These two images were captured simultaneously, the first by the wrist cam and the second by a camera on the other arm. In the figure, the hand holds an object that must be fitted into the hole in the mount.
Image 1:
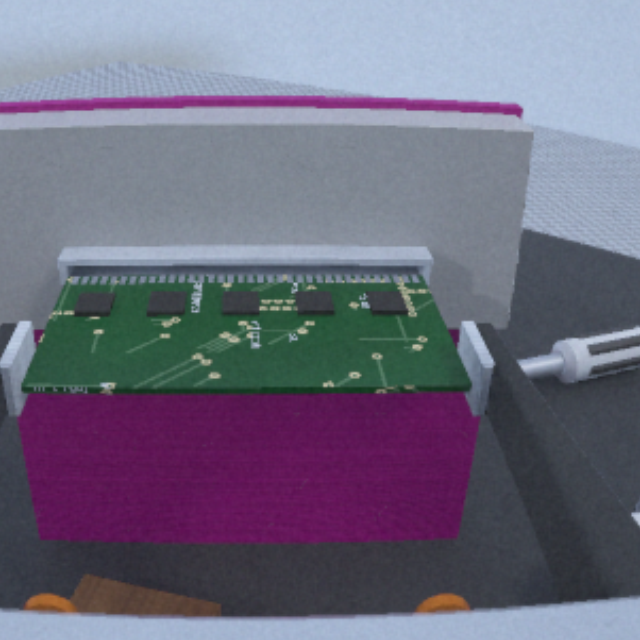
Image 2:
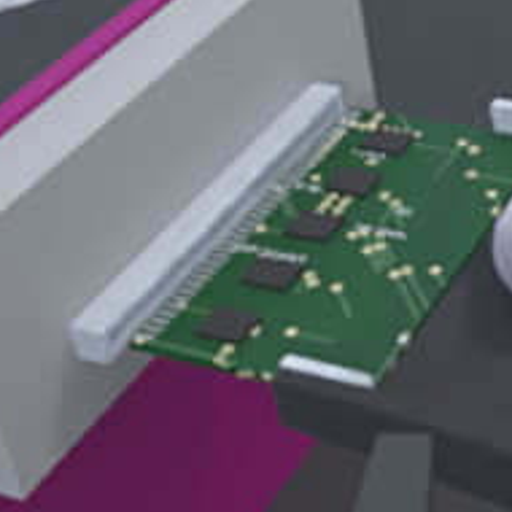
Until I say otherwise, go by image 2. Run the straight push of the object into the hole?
Yes. It's lined up and straight, so guide it straight in.
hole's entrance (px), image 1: (245, 271)
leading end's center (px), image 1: (245, 278)
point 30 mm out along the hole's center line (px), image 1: (245, 341)
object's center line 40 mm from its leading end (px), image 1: (246, 379)
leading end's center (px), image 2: (249, 215)
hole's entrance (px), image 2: (236, 211)
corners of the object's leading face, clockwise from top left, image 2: (343, 110), (345, 117), (134, 342), (132, 335)
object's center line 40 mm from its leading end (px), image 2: (449, 255)
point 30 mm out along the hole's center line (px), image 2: (382, 241)
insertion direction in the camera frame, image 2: [-0.91, -0.15, 0.40]
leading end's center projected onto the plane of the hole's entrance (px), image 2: (236, 212)
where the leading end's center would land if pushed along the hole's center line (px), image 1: (245, 272)
